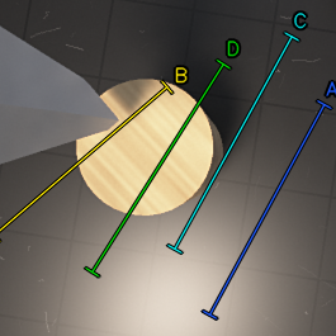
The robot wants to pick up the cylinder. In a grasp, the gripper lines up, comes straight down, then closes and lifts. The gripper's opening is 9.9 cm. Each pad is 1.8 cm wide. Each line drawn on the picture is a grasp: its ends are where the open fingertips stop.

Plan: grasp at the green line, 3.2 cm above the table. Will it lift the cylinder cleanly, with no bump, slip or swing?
Yes
